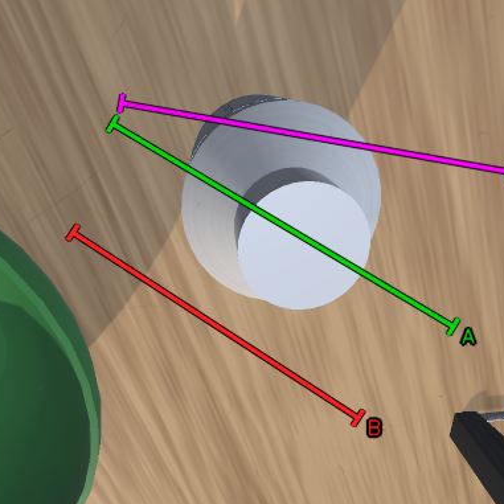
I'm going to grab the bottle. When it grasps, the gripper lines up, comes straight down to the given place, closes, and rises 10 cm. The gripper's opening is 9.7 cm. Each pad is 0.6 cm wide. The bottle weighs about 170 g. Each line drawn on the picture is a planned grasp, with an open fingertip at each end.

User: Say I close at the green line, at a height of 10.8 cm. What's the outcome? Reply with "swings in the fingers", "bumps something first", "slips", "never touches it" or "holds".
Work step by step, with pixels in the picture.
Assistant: Open fingertips: (112, 123) and (453, 326)
Way in: clear.
The fingers overlap it by 1.4 cm from their tips.
Width at the pads: 2.7 cm
Once gripped, the pads press on it head-on.
Weight: about 170 g
Center of mass: (268, 186), 0.0 cm horizontally from the middle of where it's gripped
The pads can hold that.
Answer: holds
